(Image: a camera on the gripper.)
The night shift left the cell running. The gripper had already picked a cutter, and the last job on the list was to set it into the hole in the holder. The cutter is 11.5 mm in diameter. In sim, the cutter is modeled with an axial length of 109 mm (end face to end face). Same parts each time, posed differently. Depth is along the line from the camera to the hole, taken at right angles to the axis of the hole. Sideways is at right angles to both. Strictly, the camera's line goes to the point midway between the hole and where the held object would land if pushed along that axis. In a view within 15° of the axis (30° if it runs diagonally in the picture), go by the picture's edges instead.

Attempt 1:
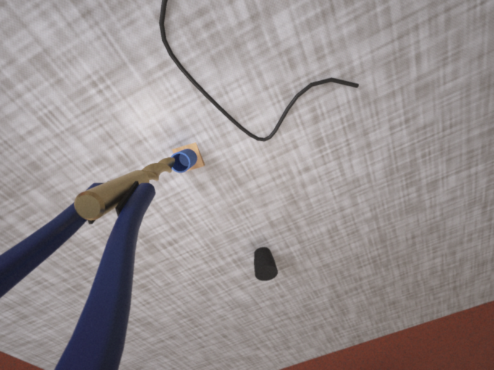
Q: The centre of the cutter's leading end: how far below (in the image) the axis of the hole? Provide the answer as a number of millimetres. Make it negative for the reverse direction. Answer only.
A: -3

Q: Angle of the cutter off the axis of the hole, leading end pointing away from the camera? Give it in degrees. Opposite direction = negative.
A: 0
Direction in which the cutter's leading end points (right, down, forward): [0.00, -0.22, 0.97]

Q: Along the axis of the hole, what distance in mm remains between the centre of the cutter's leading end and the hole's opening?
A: Hard to tell from this far: probably 0 to 17 mm. A closer look would settle it.

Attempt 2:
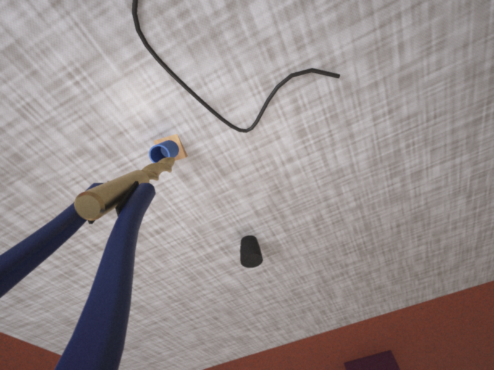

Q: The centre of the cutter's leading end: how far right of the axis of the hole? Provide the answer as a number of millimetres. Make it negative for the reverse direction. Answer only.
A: 12

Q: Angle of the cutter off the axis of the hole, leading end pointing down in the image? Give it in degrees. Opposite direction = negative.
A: 3
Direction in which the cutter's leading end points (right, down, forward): [0.00, -0.23, 0.97]
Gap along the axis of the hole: 11 mm

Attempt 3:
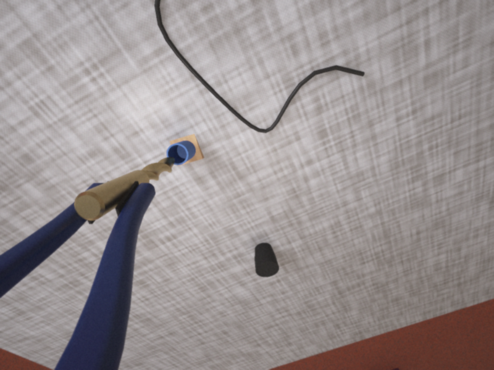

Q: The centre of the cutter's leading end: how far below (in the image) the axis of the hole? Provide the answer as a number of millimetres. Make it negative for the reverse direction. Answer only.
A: 4

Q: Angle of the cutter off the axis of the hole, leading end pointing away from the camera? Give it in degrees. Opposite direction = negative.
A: 0
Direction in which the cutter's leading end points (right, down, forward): [0.00, -0.23, 0.97]

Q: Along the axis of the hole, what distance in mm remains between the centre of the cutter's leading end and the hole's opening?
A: Hard to tell from this far: probably 0 to 9 mm. A closer look would settle it.

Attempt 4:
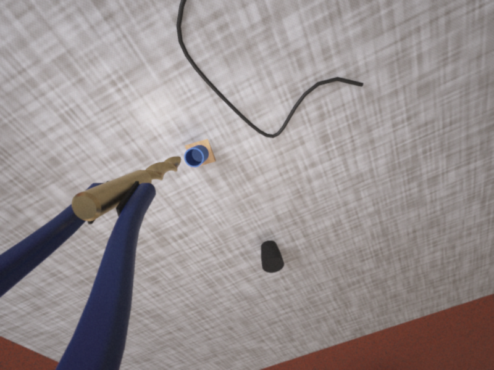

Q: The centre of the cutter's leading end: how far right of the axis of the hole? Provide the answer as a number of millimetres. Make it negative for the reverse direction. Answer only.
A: -9

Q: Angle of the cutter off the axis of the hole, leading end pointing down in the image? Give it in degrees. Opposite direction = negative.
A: -1
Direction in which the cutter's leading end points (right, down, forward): [0.06, -0.24, 0.97]

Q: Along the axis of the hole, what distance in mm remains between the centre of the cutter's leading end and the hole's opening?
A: Hard to tell when looking along the axis: probably 6 to 30 mm. A look from the side would settle it.

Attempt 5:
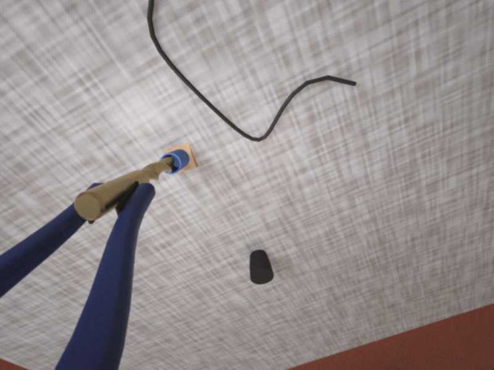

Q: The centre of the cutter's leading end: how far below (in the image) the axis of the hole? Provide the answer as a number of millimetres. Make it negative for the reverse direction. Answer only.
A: 0

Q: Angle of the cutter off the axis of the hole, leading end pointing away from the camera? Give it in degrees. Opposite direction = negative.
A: 0
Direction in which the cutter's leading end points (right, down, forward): [0.00, -0.23, 0.97]
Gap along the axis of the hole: 0 mm

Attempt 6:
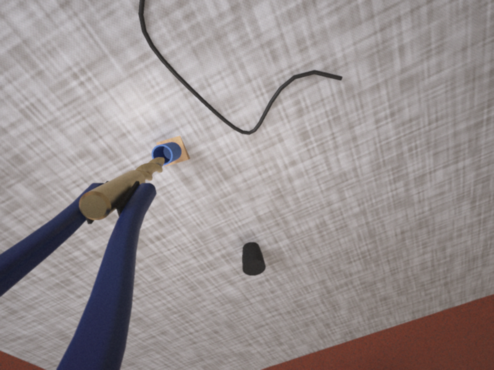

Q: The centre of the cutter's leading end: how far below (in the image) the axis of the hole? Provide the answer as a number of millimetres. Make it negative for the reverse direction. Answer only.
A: 6

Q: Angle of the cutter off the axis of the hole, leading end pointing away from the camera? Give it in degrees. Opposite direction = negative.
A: 5
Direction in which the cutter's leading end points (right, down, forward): [-0.09, -0.22, 0.97]
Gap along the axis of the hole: 9 mm

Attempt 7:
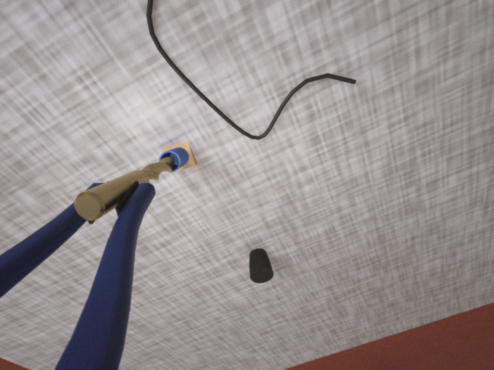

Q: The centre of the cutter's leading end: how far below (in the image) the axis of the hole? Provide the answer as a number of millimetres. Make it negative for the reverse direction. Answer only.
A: 2

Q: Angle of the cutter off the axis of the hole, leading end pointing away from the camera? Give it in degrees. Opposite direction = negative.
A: 0
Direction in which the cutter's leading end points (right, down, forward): [0.00, -0.23, 0.97]
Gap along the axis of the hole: 0 mm

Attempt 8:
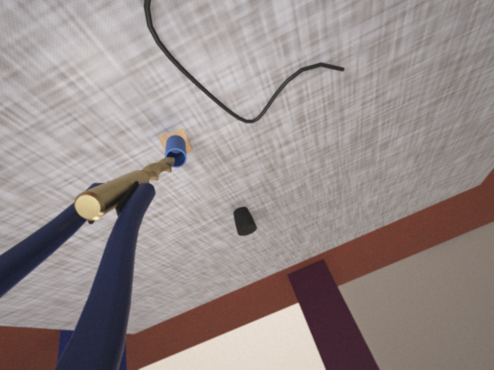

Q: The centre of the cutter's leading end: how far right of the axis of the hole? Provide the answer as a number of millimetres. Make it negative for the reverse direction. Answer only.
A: -4

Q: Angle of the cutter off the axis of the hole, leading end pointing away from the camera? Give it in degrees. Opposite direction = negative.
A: 16
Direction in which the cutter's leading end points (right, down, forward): [0.00, -0.23, 0.97]
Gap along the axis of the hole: 5 mm
